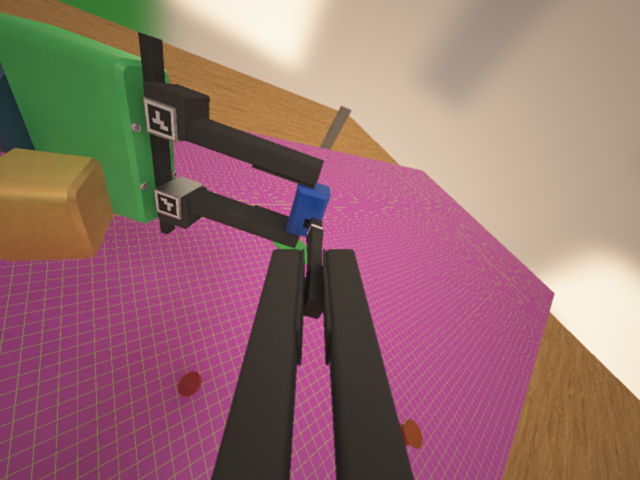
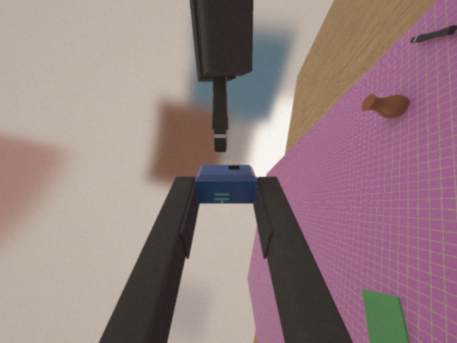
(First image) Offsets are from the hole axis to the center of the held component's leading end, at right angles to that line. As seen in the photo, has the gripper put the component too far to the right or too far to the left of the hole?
It has put it too far to the right.

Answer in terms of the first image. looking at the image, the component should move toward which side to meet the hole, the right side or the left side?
the left side

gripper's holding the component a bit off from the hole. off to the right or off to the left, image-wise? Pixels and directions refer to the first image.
to the right

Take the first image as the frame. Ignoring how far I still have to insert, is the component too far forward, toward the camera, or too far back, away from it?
It's too far forward.

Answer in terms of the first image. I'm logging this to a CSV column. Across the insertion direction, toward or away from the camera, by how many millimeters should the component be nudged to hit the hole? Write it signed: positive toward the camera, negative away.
-7

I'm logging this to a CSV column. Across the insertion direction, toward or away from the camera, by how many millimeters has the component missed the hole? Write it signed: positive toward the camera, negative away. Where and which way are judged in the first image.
7

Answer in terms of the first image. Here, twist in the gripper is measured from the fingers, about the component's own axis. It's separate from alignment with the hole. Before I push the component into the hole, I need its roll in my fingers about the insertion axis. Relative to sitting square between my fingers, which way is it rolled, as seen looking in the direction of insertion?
Clockwise

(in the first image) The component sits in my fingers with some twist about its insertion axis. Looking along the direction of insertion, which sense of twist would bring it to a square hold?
Counterclockwise

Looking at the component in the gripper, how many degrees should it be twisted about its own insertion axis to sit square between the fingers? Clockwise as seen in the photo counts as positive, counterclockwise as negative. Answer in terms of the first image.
-22.2°
